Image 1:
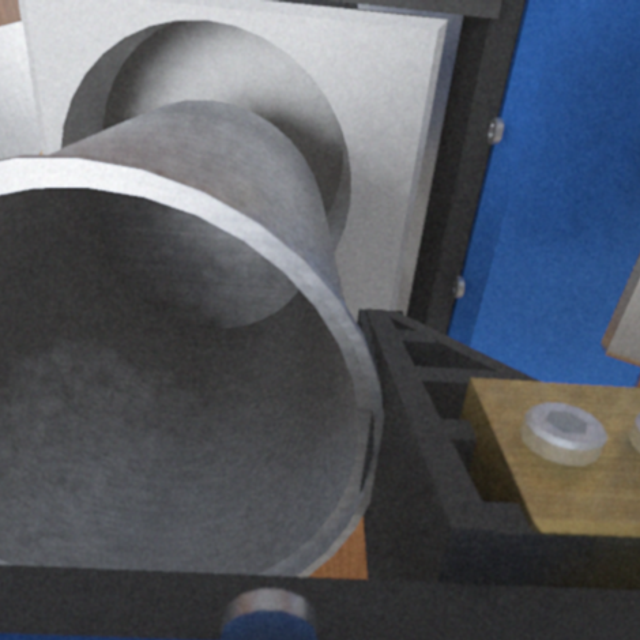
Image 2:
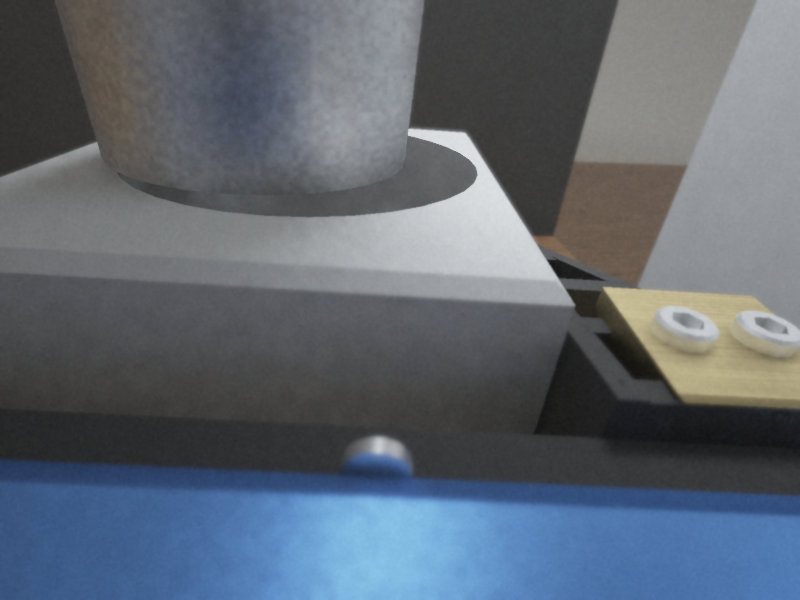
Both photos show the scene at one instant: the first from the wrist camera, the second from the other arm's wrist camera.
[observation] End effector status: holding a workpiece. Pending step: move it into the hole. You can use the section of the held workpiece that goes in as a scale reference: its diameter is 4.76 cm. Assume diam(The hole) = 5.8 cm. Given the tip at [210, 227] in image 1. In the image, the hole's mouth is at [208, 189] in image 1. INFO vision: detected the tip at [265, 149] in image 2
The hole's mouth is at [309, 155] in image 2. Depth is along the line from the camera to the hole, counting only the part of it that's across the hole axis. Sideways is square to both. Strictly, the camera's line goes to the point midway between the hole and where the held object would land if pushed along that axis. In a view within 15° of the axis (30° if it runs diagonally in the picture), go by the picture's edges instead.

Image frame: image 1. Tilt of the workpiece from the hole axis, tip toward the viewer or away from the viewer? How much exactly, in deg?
away, 1°
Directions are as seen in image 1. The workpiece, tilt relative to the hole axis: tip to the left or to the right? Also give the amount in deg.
right, 1°
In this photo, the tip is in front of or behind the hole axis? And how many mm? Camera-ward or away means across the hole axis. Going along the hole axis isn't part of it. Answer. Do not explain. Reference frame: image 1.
behind, 6.6 mm
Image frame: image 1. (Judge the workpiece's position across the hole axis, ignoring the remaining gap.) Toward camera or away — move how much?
6.6 mm toward the camera.
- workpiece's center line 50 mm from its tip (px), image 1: [162, 334]
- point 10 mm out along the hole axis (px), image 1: [201, 203]
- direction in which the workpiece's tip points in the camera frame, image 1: [-0.01, -0.55, 0.83]
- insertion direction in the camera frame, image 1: [-0.01, -0.56, 0.83]
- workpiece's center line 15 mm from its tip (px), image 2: [258, 49]
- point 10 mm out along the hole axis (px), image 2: [307, 92]
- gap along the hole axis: 0.6 mm
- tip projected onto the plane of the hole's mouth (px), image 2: [265, 153]
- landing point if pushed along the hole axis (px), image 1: [210, 226]
